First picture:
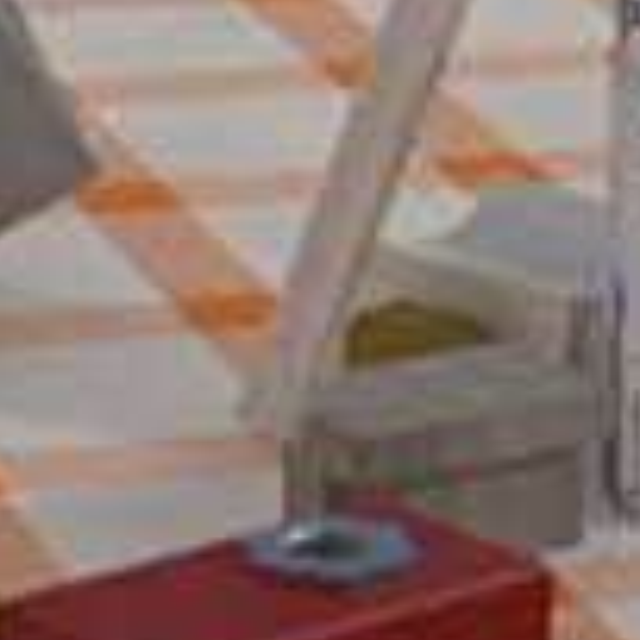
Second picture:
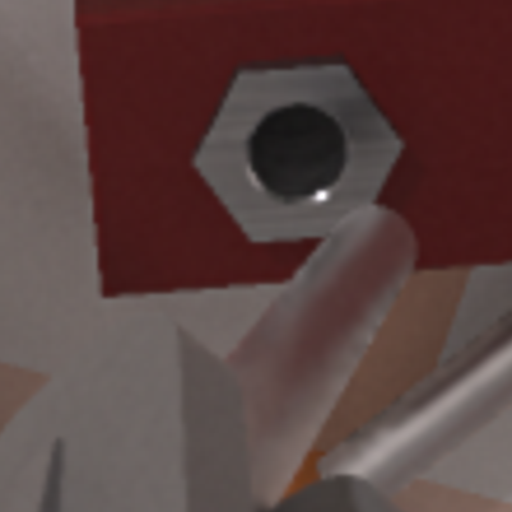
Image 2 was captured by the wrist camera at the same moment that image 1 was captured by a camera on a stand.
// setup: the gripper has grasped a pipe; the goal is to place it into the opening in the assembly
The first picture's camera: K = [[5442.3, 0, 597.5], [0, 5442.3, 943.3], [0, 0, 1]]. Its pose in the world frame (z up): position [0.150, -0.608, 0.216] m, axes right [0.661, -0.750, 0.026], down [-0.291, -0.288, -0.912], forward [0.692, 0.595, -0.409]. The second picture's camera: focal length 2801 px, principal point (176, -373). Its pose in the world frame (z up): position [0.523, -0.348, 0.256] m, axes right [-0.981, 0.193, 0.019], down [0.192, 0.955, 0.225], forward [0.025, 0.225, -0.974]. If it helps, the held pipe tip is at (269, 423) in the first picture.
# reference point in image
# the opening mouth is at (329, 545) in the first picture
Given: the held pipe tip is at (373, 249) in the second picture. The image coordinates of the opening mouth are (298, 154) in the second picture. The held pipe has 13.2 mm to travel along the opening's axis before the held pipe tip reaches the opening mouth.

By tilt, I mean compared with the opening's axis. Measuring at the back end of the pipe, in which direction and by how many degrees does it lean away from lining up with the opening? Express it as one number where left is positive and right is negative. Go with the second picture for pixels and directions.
+8°
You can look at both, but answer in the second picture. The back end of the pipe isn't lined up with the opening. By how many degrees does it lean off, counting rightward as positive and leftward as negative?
-8°
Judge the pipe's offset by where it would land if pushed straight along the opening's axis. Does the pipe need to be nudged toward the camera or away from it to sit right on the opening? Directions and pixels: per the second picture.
Toward it
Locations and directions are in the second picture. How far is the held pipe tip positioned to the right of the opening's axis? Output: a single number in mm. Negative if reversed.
5
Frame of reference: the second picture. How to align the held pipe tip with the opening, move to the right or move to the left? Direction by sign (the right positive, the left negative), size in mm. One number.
-5
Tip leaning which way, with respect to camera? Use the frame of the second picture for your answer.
Away from the camera.
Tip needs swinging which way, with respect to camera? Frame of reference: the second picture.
Toward the camera.
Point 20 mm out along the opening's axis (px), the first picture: (331, 357)
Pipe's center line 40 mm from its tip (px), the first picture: (402, 74)
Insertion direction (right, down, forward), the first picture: [-0.03, 0.91, 0.41]
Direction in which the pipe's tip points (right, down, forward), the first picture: [-0.35, 0.80, 0.49]
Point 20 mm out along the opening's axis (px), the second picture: (313, 254)
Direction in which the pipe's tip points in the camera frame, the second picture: [0.17, 0.07, 0.98]
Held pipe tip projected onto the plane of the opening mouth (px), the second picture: (360, 183)
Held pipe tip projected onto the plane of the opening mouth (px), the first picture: (269, 547)
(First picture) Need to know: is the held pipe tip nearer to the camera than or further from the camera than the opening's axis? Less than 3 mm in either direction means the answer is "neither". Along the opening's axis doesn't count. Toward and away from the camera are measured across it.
neither
